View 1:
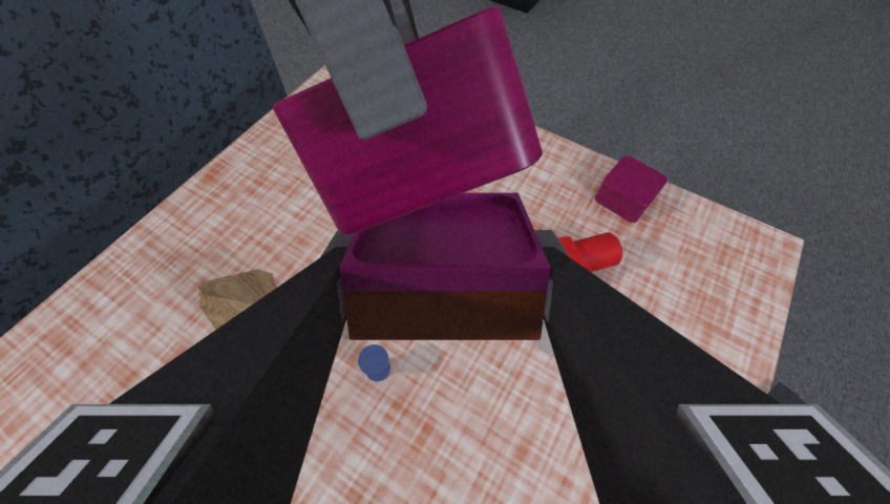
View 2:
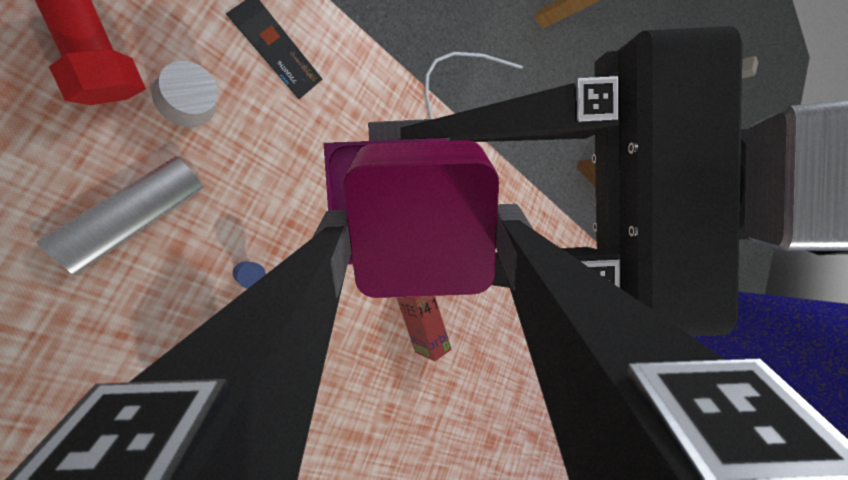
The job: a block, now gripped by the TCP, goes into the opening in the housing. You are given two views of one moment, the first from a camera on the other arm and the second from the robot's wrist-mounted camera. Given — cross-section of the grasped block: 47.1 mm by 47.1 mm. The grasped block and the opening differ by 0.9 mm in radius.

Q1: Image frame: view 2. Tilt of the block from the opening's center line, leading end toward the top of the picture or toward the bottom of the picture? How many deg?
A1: 22 degrees up
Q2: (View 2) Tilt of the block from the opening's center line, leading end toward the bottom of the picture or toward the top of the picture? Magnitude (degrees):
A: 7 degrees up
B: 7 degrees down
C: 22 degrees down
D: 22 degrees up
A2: D
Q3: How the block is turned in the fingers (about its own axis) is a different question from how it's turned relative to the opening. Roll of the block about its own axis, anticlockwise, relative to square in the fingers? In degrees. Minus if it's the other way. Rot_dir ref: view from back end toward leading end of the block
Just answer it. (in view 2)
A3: 0
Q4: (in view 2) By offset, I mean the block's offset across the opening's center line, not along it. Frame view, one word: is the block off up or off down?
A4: down
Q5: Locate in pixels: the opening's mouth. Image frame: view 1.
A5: (445,223)
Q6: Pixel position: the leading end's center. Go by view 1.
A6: (439,174)
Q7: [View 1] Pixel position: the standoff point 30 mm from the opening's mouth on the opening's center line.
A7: (445,120)
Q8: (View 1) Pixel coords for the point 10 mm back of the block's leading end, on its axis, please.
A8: (424,136)
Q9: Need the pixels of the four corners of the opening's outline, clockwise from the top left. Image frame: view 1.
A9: (375,194), (514,194), (543,264), (346,264)
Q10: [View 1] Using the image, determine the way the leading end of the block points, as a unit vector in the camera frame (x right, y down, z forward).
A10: [0.37, 0.85, 0.39]
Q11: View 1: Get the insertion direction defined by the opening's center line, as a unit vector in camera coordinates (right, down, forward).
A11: [0.00, 0.88, 0.48]
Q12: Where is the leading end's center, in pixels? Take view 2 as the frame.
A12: (421,203)
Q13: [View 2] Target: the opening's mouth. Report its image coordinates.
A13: (389,202)
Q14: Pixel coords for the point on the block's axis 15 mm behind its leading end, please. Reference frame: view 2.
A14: (422,218)
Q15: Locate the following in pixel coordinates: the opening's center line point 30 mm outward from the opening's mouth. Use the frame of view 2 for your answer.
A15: (387,200)
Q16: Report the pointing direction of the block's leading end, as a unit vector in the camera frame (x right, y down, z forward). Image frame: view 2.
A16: [-0.02, -0.44, 0.90]
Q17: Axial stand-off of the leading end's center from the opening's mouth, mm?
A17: 19 mm
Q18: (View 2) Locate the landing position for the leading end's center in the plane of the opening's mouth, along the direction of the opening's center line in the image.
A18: (419,203)
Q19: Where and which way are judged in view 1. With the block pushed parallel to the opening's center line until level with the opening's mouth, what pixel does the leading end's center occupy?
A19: (439,242)
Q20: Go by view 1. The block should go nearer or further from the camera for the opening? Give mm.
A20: Further, 13 mm.
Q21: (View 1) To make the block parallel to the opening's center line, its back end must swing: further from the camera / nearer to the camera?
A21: nearer
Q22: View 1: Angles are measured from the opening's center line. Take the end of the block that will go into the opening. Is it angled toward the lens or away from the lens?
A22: Toward the lens
